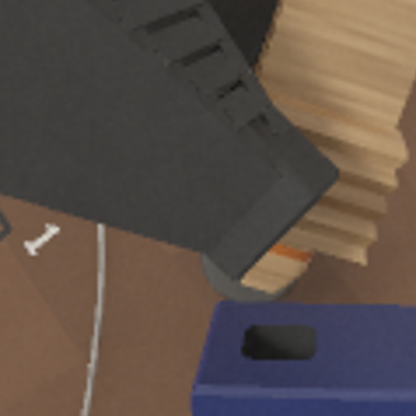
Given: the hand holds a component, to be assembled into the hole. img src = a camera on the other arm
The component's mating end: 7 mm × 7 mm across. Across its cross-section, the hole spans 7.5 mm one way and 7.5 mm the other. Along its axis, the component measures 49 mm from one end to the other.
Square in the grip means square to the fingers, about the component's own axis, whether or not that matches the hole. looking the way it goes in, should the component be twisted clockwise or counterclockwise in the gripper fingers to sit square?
clockwise

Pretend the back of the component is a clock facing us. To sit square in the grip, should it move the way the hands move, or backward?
It should move the way the hands move, 20°.

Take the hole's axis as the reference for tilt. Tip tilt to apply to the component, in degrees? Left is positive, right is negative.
-19°

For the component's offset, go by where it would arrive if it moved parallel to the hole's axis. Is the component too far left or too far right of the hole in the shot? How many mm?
Left, 2.0 mm

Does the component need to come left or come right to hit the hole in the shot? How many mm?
Right, 2.0 mm
